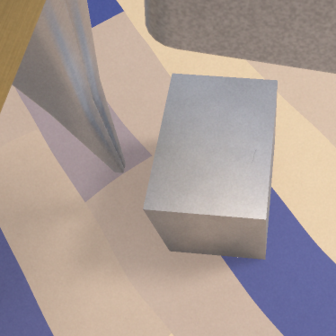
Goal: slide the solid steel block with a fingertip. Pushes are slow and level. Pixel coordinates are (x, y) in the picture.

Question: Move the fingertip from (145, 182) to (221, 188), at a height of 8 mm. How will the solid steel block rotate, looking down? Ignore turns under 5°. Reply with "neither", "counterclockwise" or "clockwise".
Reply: neither
